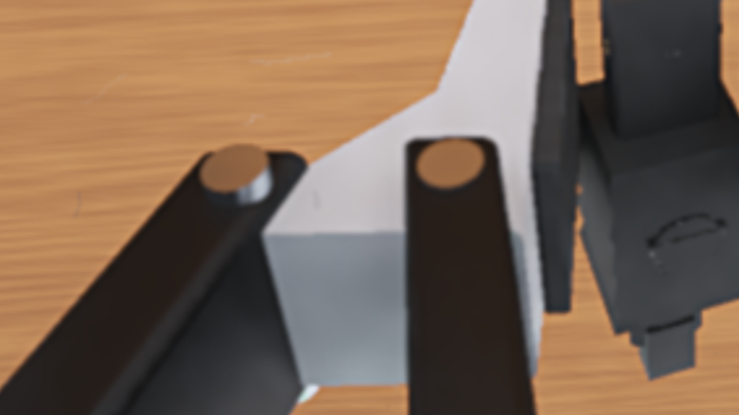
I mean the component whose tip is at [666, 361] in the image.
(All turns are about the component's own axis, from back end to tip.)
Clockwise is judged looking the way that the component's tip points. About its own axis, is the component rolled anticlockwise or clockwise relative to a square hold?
anticlockwise

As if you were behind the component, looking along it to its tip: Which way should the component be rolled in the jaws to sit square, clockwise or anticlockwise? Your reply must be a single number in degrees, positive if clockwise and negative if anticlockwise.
18

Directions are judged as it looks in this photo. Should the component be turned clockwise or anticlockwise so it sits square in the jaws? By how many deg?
18° clockwise

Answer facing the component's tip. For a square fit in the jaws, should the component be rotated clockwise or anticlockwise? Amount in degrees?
18° anticlockwise
